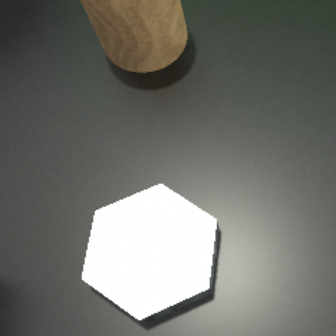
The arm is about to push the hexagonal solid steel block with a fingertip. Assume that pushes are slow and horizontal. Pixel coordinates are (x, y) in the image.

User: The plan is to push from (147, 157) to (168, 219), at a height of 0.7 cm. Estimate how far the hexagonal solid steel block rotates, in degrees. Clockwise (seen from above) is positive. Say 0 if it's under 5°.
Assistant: 22
